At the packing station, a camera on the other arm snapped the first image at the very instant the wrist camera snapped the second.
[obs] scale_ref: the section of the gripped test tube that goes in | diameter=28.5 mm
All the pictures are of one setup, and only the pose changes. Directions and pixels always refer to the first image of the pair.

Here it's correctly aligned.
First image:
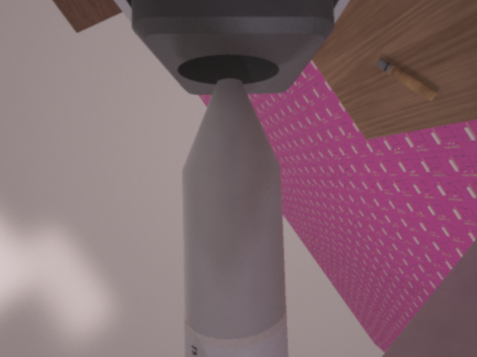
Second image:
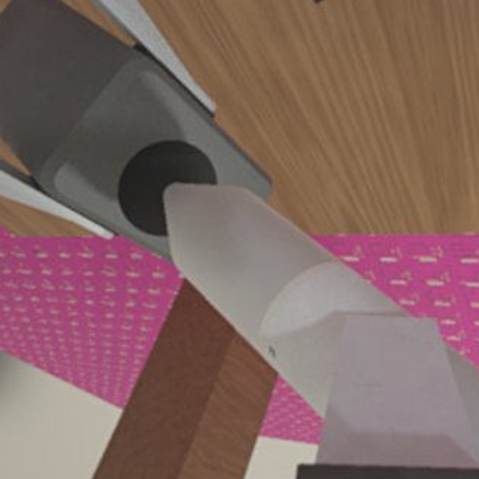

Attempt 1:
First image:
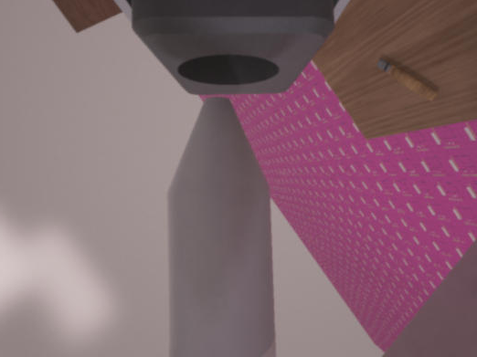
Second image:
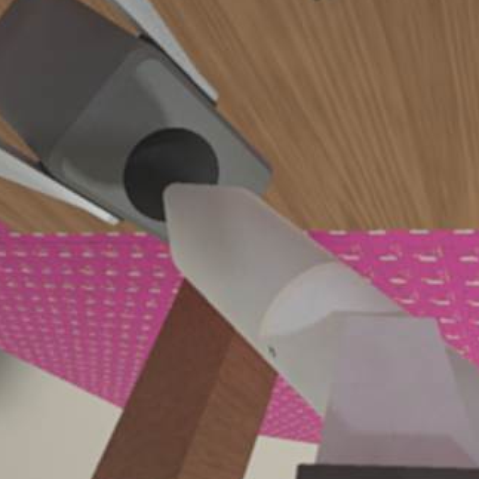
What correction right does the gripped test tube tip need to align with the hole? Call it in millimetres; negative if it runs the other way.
3.7
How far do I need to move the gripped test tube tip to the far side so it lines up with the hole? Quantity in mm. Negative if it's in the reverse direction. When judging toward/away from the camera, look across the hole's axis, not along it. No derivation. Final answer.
1.9
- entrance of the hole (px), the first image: (229, 72)

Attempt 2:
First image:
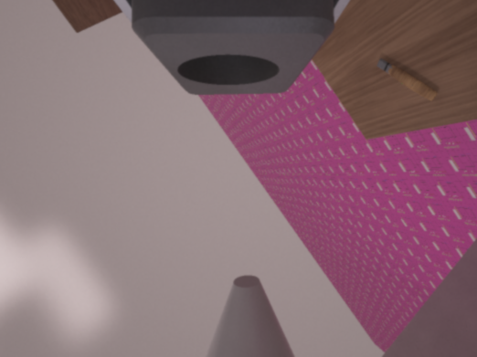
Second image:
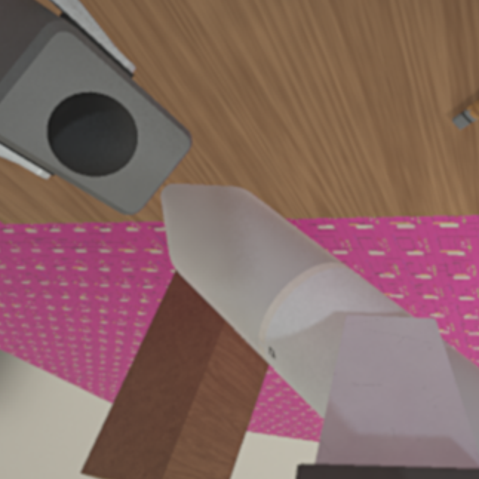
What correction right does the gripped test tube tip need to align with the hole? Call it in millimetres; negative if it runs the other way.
-3.1
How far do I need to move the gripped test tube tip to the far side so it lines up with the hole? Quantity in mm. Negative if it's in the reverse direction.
4.7
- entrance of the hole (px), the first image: (229, 72)

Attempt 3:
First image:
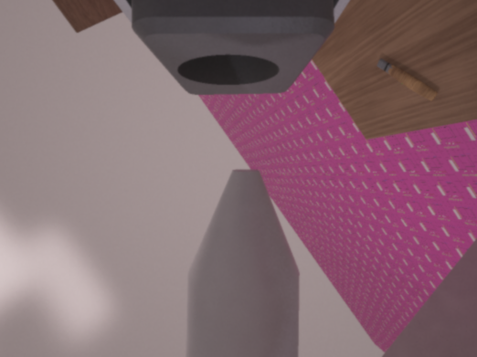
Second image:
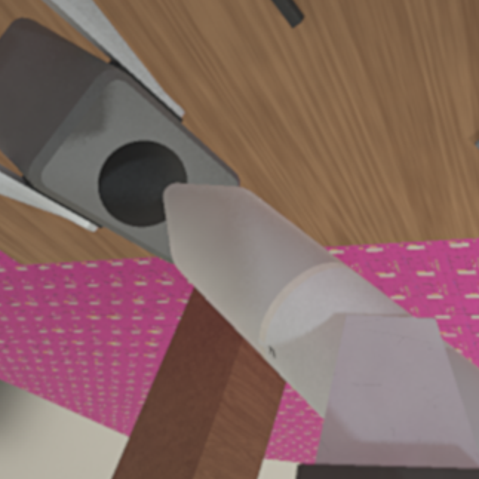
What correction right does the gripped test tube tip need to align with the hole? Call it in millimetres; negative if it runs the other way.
-3.8
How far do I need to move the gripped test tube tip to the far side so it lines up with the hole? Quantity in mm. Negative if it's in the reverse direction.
8.7
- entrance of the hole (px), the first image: (229, 72)
